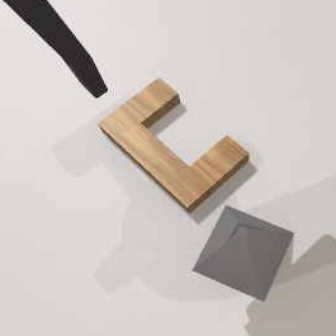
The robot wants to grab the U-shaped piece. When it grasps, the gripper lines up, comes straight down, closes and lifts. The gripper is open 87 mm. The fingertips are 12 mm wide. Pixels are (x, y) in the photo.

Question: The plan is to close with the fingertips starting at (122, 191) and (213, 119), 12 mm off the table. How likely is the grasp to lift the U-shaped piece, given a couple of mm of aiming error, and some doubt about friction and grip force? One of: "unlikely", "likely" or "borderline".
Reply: borderline
